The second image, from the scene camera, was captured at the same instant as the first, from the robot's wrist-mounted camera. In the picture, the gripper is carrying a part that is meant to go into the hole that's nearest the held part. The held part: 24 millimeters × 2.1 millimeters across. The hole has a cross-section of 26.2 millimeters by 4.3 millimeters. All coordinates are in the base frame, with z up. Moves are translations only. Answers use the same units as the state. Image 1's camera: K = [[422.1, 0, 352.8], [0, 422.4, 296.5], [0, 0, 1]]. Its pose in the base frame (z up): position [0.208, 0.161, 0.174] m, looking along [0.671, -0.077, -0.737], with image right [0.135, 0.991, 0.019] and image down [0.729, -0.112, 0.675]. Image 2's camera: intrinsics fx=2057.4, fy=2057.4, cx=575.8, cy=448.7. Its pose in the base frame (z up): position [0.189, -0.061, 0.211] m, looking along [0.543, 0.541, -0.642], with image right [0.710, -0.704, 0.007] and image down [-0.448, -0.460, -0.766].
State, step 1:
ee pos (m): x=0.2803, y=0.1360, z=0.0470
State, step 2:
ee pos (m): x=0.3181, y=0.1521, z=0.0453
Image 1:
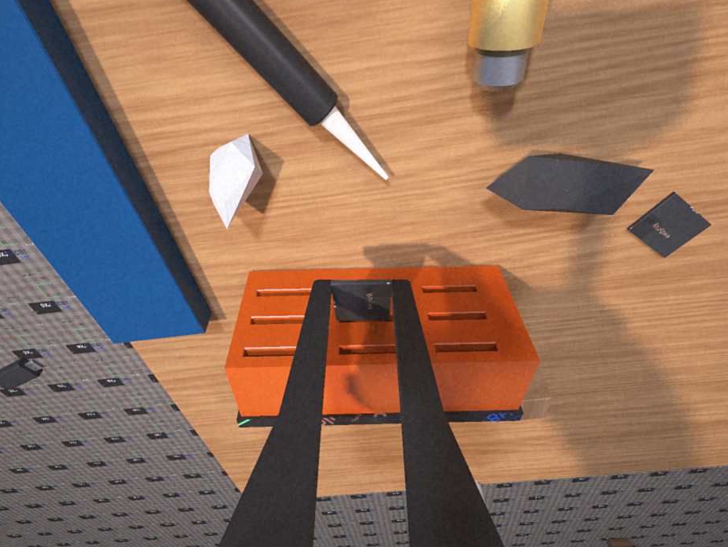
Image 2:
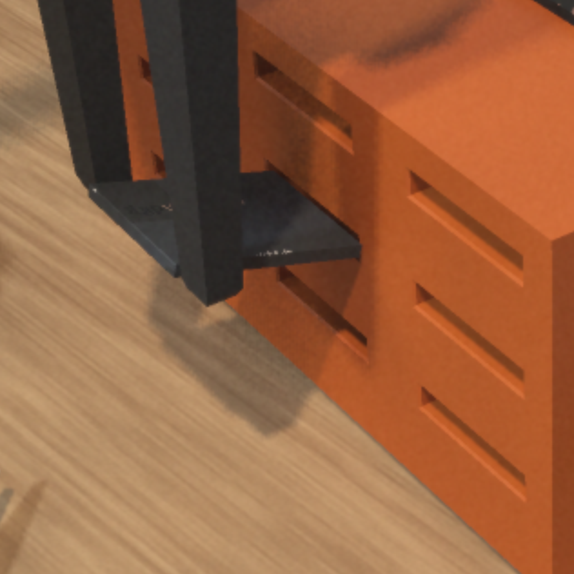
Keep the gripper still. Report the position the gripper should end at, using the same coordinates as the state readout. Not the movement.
x=0.3181, y=0.1521, z=0.0453
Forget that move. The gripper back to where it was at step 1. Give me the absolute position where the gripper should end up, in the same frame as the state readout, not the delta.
x=0.2803, y=0.1360, z=0.0470
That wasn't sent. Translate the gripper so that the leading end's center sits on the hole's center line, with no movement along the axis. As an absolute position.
x=0.3184, y=0.1548, z=0.0443
